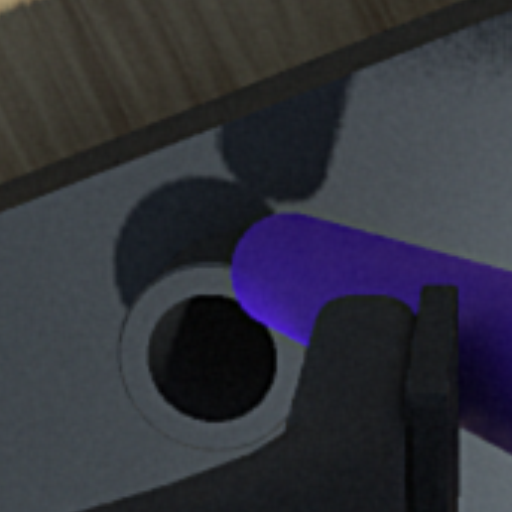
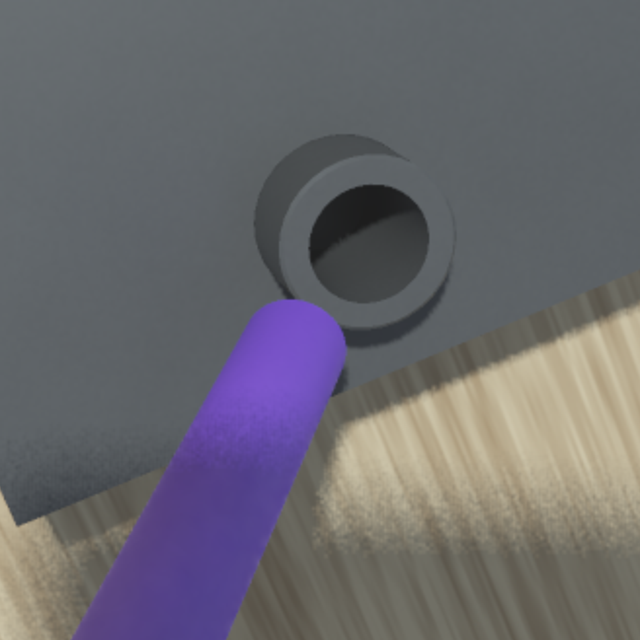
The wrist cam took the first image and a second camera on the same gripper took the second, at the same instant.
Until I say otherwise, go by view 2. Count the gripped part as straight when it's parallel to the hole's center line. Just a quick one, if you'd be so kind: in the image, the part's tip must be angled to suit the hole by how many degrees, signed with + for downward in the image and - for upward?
+10°

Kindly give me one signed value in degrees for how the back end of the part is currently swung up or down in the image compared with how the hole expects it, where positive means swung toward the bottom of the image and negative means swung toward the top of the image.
+10°

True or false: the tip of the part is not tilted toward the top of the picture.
False

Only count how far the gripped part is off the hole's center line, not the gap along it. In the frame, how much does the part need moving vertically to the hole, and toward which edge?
9.3 mm, toward the top edge

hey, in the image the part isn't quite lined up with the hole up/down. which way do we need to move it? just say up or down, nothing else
up

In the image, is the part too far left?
Yes

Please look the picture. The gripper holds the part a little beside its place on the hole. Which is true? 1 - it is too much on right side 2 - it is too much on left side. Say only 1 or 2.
2

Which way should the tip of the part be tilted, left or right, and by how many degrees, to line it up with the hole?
Left, 25 degrees
